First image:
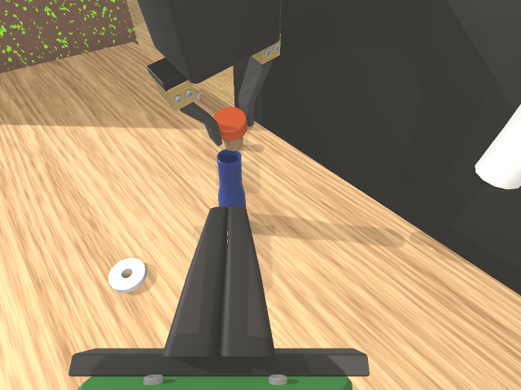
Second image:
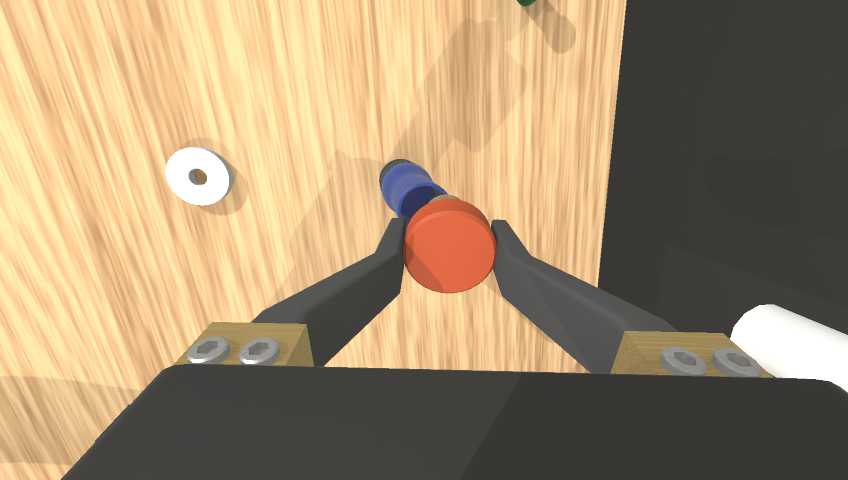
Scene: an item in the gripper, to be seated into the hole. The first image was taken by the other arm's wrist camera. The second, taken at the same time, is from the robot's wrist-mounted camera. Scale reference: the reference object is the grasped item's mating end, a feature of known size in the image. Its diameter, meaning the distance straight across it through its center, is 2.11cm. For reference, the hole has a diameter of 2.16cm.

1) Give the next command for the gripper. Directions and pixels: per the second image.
Swing the item's back end 11° to the right and 9° toward the top of the picture, pivoting on its tip. Shift the item 6.3 mm to the left. Then guide it straight in.
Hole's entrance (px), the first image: [229, 156]
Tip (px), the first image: [233, 144]
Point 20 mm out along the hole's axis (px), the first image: [227, 139]
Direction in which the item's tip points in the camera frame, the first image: [0.03, 0.49, 0.87]
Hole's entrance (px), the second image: [425, 210]
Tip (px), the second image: [445, 215]
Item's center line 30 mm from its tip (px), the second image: [449, 249]
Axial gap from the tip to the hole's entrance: 11.8 mm
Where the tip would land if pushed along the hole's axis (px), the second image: [439, 209]
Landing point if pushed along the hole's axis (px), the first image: [234, 153]
